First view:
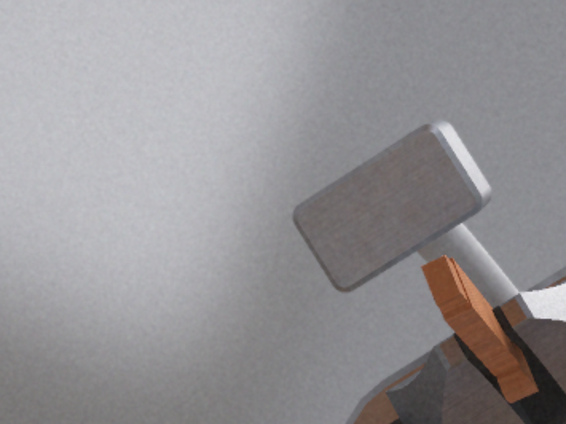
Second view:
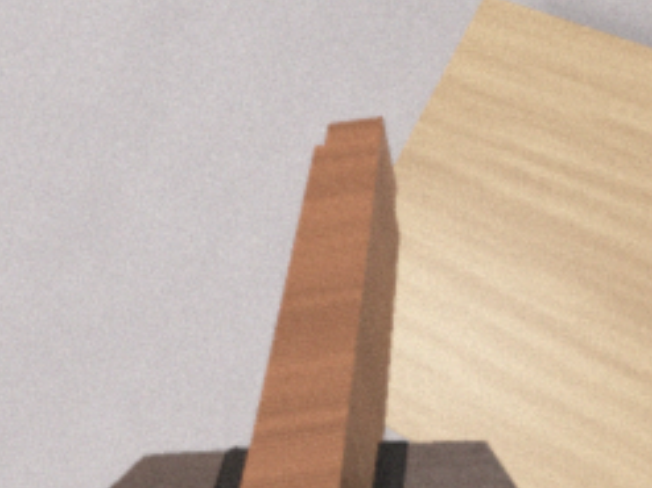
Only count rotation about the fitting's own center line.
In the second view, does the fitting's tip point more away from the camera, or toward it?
Away
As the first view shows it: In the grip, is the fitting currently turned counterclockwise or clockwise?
Clockwise
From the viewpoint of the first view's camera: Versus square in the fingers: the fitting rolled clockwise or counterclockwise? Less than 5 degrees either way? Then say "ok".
Clockwise
